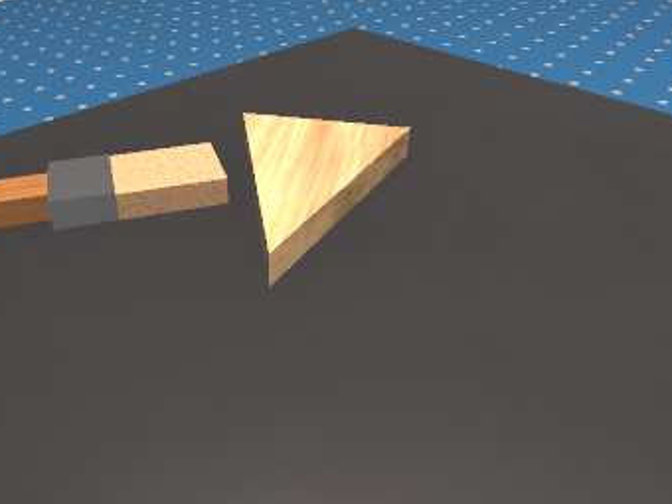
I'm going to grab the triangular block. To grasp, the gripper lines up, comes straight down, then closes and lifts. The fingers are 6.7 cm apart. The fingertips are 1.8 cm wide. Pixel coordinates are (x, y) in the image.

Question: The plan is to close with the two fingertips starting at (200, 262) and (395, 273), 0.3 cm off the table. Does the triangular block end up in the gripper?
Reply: Yes.
